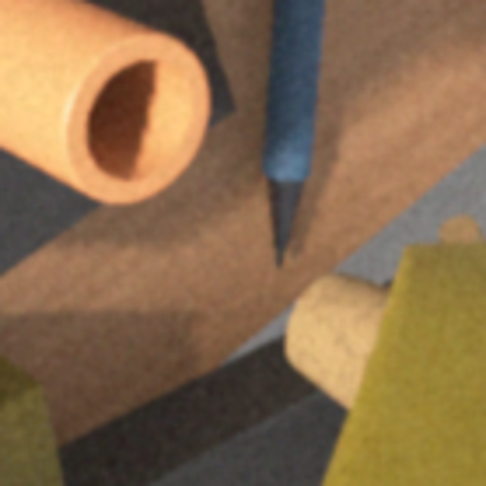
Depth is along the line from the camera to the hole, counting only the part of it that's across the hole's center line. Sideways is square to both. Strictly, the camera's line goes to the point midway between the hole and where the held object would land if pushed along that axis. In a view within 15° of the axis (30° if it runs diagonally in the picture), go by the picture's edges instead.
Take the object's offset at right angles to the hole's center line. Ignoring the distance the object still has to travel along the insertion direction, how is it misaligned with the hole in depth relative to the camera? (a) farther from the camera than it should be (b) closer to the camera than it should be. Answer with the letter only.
a
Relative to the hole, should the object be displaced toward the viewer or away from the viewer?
Toward the viewer
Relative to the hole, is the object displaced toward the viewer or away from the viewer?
Away from the viewer
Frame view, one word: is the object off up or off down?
down
